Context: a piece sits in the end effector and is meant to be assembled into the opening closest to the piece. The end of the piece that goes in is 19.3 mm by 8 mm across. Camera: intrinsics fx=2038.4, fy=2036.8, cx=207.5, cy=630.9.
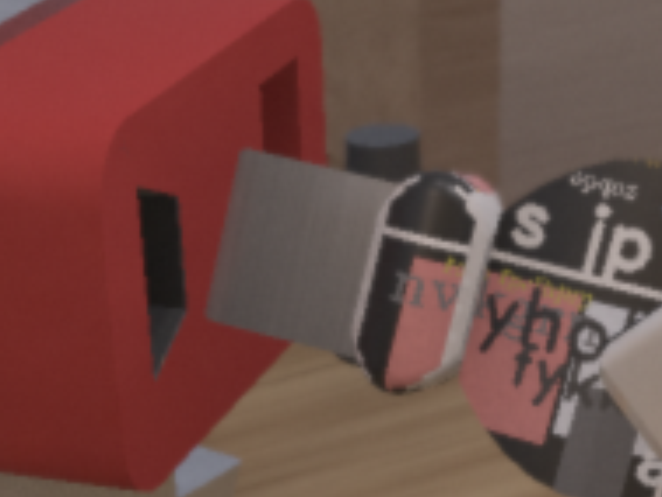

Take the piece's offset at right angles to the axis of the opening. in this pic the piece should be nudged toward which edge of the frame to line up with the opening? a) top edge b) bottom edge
b

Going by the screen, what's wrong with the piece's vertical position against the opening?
It's high

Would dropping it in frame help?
Yes

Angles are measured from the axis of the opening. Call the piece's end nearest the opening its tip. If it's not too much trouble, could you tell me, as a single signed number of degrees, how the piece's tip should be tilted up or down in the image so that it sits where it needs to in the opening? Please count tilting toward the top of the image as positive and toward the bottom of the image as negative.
-9°

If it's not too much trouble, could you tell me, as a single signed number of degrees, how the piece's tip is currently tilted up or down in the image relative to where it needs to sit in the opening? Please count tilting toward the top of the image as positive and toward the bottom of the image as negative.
+9°

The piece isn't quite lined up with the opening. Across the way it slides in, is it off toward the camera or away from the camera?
away

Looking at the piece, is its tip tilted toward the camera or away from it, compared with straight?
toward

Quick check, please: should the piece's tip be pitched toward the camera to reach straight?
No
